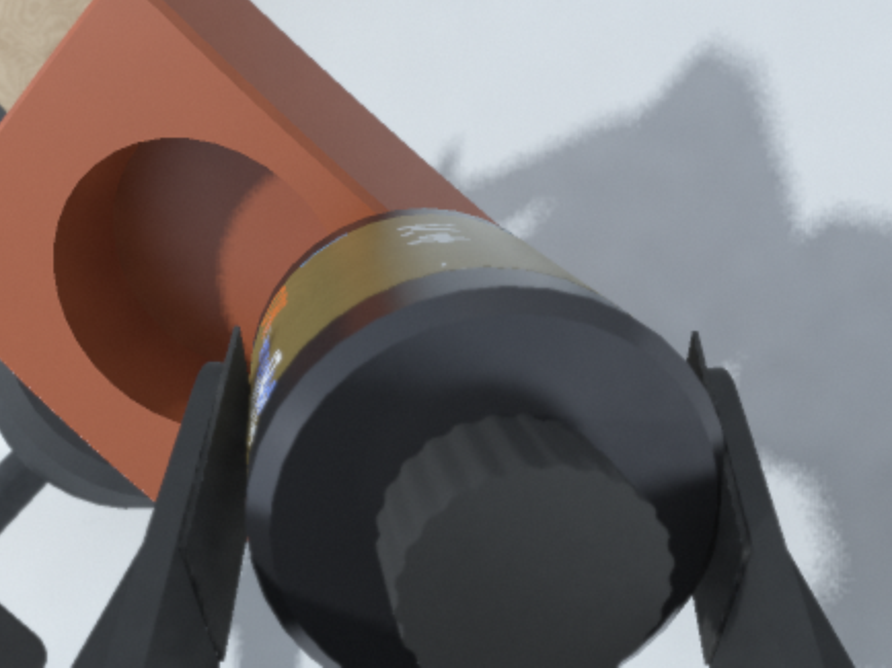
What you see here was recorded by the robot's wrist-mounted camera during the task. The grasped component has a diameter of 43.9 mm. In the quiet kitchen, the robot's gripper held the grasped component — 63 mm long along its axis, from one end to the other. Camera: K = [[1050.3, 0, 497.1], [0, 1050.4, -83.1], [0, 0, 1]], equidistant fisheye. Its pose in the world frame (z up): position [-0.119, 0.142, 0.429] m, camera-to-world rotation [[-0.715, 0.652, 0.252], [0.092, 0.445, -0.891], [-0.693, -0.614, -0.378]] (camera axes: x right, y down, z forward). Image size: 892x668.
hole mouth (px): [193, 291]
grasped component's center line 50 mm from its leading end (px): [501, 524]
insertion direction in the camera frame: [0.09, -0.03, 1.00]
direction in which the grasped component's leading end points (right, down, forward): [-0.21, 0.13, 0.97]
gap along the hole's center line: 7.2 mm
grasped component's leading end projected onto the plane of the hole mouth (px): [426, 344]

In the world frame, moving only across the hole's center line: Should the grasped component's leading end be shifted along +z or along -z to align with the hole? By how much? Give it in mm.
+z, 25.6 mm

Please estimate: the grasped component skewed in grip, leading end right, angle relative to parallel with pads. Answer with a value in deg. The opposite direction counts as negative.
-11

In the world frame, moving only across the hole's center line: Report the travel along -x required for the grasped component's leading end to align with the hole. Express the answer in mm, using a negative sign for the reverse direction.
-21.1

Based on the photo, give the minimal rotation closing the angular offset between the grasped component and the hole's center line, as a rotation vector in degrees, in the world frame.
[5, 9, -17]

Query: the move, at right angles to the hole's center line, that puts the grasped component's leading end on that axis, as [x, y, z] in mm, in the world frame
[21.1, -8.0, 25.6]

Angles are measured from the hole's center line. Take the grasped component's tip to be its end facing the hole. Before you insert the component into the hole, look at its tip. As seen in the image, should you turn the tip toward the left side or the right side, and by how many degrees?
The right side, 17 degrees

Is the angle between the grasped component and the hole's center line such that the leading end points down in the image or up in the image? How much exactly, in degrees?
down, 9 deg

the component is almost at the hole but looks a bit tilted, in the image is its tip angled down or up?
its tip is angled down.

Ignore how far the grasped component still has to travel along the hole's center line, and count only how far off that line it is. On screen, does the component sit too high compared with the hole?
No

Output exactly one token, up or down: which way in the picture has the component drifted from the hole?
down
